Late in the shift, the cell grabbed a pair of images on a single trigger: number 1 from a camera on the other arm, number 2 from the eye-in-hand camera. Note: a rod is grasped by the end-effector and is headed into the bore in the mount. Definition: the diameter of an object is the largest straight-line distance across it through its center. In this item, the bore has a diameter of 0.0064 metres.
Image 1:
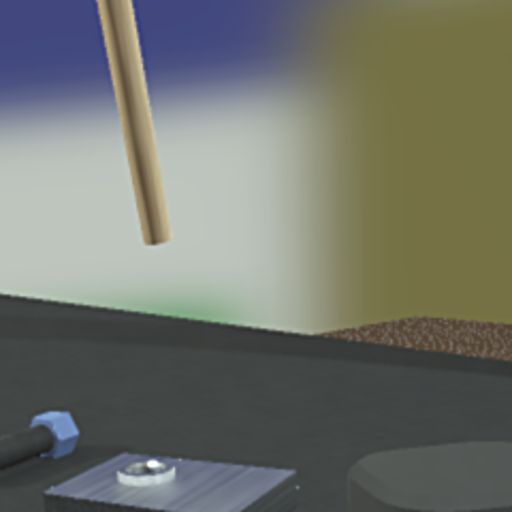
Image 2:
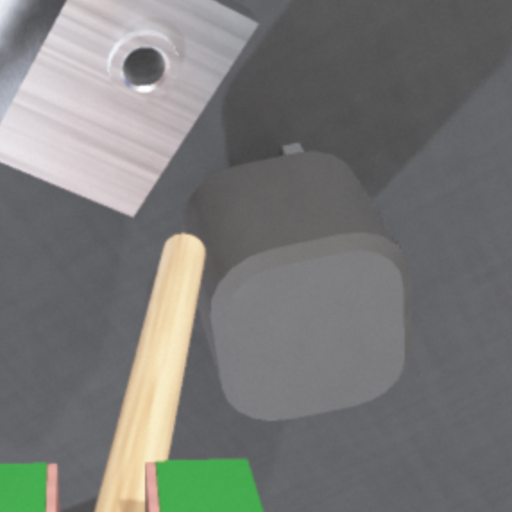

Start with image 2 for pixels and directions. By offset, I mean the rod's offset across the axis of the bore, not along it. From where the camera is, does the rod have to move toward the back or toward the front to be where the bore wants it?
front

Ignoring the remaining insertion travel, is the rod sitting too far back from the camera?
Yes.

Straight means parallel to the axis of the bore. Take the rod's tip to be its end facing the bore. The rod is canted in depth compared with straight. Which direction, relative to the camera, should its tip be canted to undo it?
Toward the camera

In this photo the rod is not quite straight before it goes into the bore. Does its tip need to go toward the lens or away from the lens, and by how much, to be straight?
Toward the lens, 11°

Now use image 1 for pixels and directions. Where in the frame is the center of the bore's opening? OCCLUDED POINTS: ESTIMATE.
(145, 467)

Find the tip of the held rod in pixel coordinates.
(158, 239)

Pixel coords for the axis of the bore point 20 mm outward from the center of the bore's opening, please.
(138, 361)

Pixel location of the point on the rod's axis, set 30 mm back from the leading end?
(123, 52)

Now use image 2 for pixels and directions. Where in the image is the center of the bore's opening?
(144, 68)

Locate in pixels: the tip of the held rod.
(184, 252)

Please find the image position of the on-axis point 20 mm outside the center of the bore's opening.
(166, 131)

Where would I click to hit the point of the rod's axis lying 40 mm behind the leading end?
(133, 478)

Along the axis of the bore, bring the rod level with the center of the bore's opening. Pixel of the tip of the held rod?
(137, 99)

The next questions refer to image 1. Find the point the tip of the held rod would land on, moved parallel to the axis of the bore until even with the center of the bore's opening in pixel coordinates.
(172, 468)

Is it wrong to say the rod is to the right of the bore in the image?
No

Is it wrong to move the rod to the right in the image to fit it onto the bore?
Yes

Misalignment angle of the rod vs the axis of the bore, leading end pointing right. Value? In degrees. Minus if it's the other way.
+7

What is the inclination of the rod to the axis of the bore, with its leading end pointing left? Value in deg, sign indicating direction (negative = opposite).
-7
